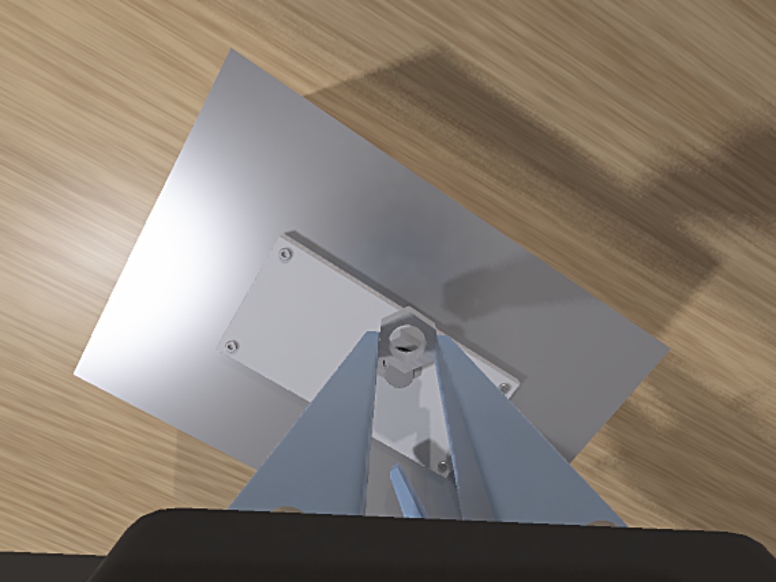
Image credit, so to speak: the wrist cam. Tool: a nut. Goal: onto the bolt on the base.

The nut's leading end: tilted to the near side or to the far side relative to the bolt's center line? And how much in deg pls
3 deg to the far side

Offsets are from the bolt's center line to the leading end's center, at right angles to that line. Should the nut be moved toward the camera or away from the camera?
away from the camera

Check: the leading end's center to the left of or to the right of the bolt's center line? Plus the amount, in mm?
3 mm right

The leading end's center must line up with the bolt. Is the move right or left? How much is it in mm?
3 mm left
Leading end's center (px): (406, 335)
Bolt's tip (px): (399, 374)
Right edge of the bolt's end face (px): (414, 374)
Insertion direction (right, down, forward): [-0.01, -0.29, 0.96]
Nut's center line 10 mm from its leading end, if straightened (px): (407, 344)
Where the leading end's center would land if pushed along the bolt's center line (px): (406, 332)
